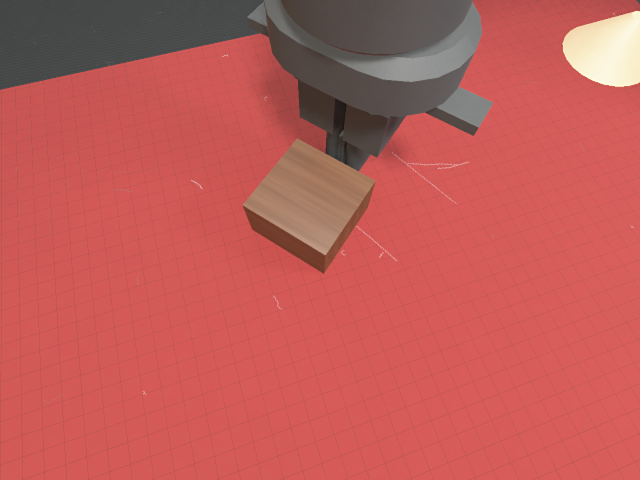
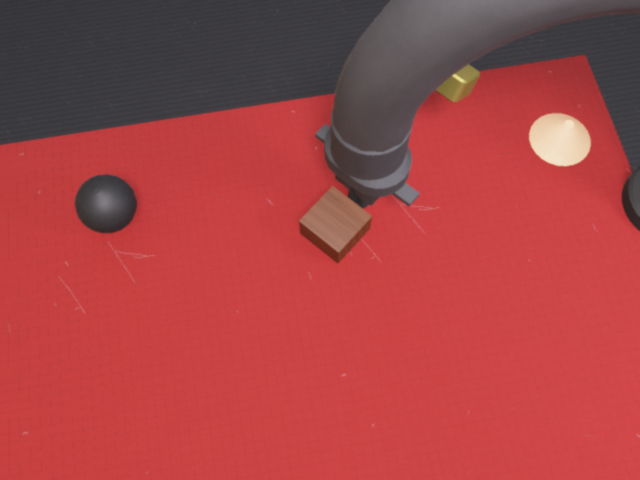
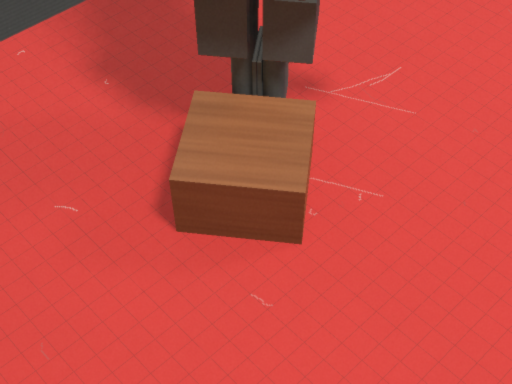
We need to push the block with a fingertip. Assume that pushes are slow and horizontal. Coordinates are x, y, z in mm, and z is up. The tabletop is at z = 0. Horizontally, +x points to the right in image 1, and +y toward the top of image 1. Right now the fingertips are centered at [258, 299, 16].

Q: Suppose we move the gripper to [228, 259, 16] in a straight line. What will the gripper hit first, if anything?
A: The block
